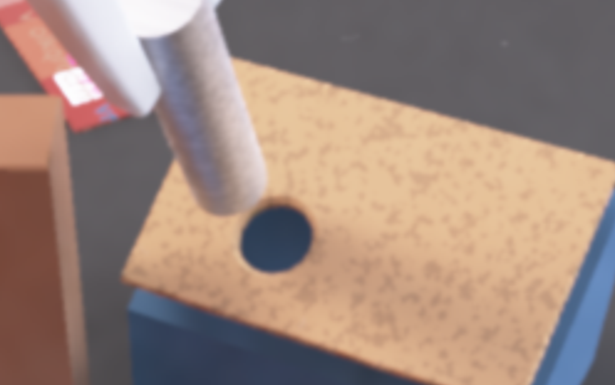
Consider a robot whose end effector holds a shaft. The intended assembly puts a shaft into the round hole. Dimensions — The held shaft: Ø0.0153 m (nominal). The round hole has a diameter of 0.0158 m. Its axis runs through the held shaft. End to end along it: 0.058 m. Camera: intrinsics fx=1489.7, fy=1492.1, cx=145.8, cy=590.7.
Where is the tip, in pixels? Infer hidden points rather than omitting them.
(228, 182)
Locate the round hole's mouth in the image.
(274, 236)
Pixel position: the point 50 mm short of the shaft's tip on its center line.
(168, 25)
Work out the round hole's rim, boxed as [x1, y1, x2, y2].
[236, 200, 312, 271]
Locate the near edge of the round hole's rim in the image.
(287, 268)
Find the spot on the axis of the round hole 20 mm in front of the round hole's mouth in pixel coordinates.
(257, 190)
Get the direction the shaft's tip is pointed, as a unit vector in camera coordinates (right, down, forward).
[0.25, 0.26, 0.93]
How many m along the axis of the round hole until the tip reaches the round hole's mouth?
0.0163 m
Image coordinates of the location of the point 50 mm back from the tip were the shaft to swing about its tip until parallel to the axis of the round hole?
(169, 37)
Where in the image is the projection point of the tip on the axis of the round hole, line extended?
(260, 199)
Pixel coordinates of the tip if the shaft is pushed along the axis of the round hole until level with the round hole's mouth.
(244, 219)
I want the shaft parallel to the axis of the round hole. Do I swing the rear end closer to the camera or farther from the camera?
Closer
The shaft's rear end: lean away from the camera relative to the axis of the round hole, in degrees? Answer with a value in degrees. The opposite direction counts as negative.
+3
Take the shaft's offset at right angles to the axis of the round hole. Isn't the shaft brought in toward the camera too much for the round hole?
No
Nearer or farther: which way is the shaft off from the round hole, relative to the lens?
Farther
